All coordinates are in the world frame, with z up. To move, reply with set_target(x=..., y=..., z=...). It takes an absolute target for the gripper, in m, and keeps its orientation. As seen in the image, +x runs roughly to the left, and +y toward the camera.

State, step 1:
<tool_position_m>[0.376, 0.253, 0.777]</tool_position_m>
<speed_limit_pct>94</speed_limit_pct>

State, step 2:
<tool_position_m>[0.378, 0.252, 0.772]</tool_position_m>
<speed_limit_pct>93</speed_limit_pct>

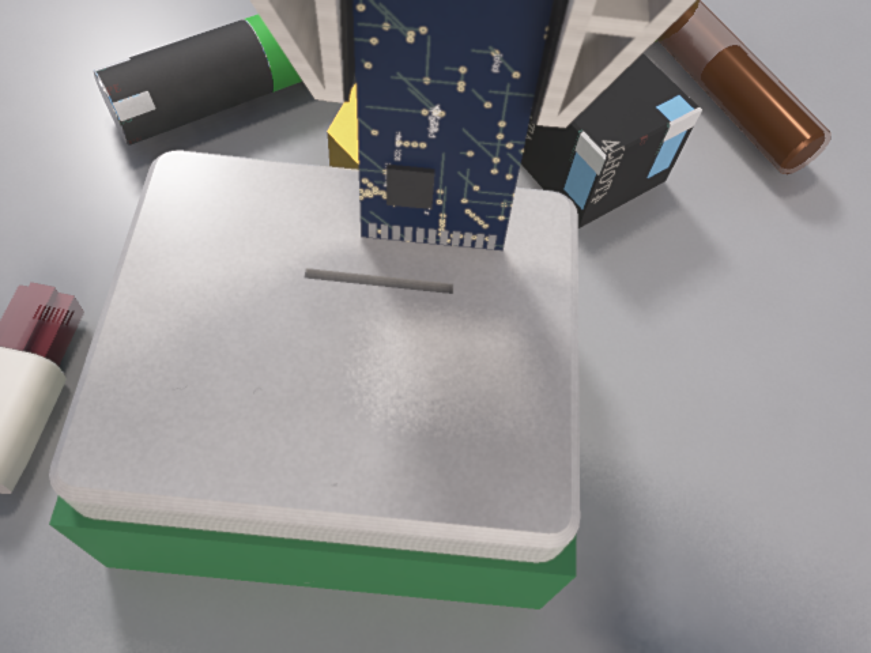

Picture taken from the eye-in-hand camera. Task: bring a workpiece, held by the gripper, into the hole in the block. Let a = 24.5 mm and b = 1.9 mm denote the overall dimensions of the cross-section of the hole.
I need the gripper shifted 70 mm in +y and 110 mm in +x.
set_target(x=0.488, y=0.322, z=0.772)
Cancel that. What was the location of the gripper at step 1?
[0.376, 0.253, 0.777]
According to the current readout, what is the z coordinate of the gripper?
0.772 m
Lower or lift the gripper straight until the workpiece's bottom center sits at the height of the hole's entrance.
set_target(x=0.378, y=0.252, z=0.772)
